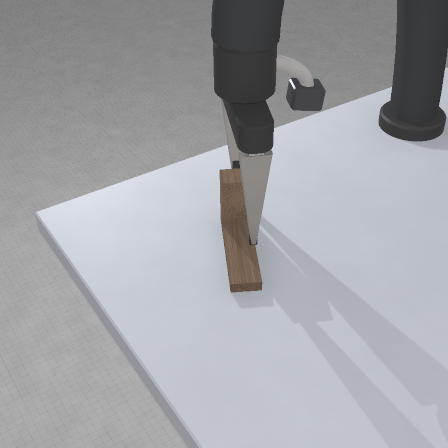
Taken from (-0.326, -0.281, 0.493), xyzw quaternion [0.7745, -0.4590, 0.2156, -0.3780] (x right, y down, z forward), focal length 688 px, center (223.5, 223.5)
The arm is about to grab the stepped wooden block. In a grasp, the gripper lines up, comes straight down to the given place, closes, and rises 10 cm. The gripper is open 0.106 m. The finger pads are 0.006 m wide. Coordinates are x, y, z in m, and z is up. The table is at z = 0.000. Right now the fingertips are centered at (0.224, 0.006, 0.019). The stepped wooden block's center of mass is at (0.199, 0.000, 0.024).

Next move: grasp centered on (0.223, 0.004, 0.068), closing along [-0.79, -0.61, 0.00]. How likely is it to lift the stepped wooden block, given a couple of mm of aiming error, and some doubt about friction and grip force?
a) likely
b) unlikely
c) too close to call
c
